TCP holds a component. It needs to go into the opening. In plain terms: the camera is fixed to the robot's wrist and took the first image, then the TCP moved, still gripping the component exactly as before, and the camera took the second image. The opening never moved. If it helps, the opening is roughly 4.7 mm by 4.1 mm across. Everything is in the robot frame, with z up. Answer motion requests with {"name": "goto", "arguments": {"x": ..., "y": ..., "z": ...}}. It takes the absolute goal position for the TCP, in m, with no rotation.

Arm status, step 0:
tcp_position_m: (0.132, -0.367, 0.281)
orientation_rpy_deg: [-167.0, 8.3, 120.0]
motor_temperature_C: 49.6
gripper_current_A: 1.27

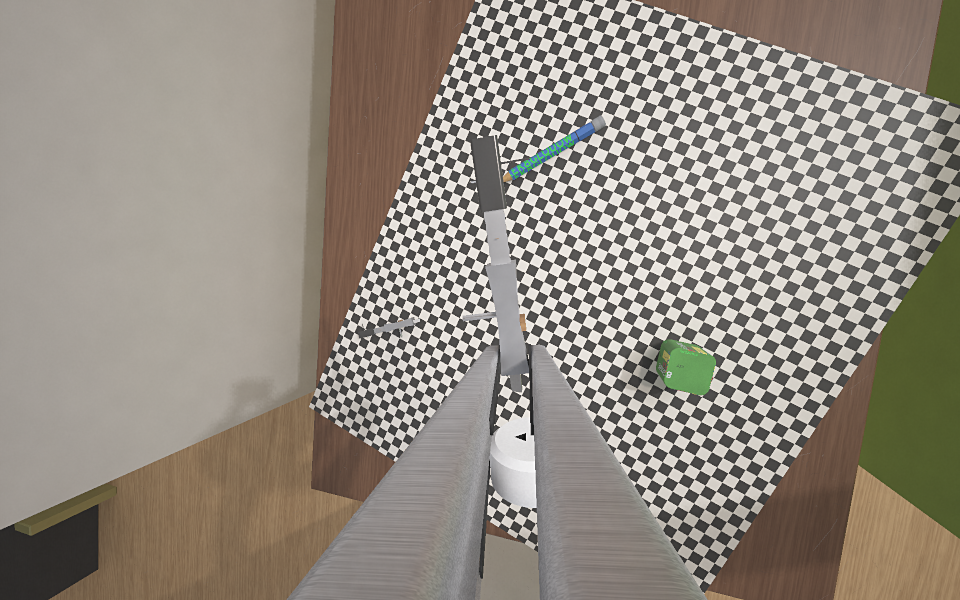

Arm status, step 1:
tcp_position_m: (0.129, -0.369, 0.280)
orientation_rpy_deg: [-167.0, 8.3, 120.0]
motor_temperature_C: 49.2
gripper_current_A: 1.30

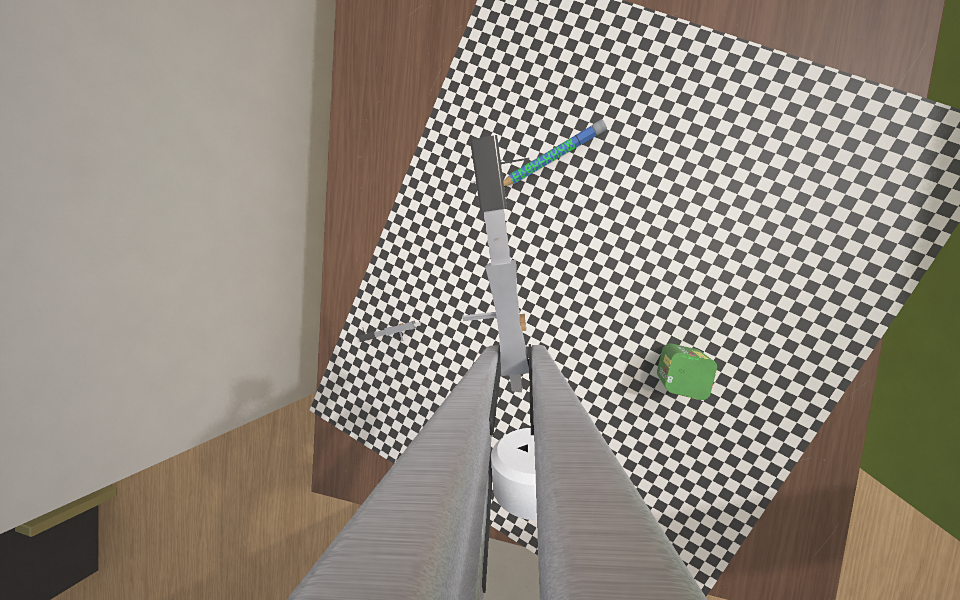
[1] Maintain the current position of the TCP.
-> {"name": "goto", "arguments": {"x": 0.129, "y": -0.369, "z": 0.280}}

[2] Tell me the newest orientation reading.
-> [-167.0, 8.3, 120.0]
